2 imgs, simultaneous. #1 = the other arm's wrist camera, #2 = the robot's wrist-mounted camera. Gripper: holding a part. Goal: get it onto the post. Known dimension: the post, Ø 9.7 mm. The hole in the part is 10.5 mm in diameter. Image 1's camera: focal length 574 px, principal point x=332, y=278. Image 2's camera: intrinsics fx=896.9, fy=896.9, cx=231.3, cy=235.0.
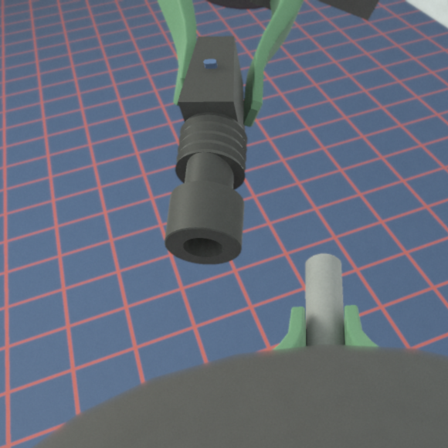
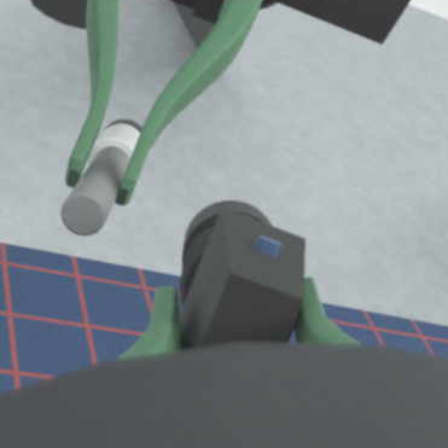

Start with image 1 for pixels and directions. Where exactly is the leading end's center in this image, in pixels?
x=203, y=247
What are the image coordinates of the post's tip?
x=323, y=261
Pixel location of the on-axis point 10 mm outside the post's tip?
x=322, y=231
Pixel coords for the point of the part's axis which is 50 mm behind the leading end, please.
x=217, y=102
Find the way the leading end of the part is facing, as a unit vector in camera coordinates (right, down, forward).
[0.01, 0.90, -0.44]
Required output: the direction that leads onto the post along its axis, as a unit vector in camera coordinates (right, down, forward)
[0.03, 0.86, -0.51]
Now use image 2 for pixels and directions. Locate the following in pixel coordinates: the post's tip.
x=83, y=215
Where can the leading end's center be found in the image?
x=230, y=246
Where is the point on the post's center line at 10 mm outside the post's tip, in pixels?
x=76, y=227
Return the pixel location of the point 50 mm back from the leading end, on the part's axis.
x=238, y=312
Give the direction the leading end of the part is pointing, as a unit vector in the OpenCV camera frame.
[-0.03, -0.20, 0.98]
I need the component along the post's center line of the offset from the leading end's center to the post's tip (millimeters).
2 mm
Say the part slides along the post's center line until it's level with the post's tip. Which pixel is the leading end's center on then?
x=230, y=243
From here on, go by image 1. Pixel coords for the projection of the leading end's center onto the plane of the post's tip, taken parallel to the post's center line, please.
x=202, y=254
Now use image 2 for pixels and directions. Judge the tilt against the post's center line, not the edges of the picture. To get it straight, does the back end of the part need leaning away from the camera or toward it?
Away from the camera
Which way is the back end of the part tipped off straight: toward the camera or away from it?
The back end is tipped toward the camera.
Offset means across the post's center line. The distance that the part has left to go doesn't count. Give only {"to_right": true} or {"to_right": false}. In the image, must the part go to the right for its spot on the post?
{"to_right": false}
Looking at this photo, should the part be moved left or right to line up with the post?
It should be moved left.
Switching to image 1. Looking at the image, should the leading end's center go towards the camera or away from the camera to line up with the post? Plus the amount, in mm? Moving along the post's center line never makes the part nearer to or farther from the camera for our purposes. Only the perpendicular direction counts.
Away, 2 mm
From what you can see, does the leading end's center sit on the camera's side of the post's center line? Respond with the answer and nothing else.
Yes
